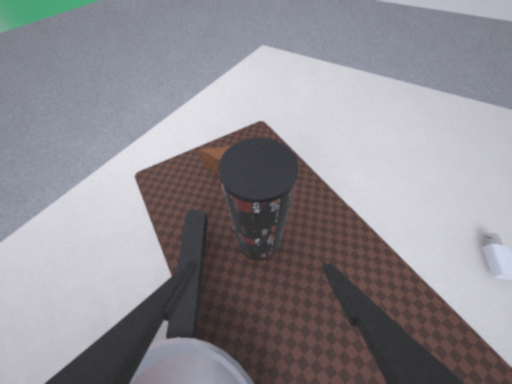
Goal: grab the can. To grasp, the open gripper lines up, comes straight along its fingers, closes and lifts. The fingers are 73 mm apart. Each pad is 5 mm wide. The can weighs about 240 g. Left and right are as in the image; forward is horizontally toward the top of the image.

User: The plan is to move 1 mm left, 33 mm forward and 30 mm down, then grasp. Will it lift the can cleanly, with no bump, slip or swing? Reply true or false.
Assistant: false

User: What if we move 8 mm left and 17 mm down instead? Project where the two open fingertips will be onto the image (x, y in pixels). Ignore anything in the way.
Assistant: (192, 270) and (303, 272)

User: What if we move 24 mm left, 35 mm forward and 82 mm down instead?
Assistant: (199, 249) and (271, 250)

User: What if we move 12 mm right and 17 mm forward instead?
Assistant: (220, 236) and (336, 238)

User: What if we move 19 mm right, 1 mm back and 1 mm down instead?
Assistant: (231, 265) and (355, 268)

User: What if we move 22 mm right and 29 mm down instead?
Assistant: (239, 274) and (343, 276)

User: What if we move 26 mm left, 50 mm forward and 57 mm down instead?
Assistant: (193, 225) and (270, 227)

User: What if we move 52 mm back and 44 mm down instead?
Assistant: (203, 366) and (319, 370)
